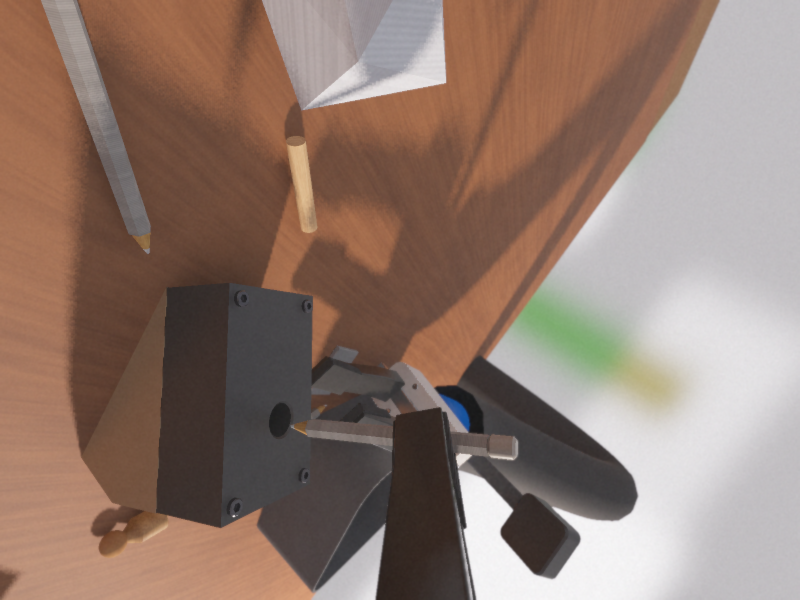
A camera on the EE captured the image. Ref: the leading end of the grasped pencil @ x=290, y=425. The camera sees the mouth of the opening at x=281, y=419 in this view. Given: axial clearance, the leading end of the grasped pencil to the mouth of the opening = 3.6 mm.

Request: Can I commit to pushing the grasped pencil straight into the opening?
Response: Yes. It's lined up and straight, so push it straight in.
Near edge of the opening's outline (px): x=270, y=418
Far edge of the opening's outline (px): x=292, y=420
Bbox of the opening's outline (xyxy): [270, 402, 292, 437]
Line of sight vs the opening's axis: 51°
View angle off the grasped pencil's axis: 52°
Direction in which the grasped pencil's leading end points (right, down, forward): [-0.91, 0.04, 0.41]
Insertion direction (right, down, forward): [-0.91, 0.04, 0.41]
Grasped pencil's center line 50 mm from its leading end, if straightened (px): x=396, y=436
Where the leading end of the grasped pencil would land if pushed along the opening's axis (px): x=284, y=425
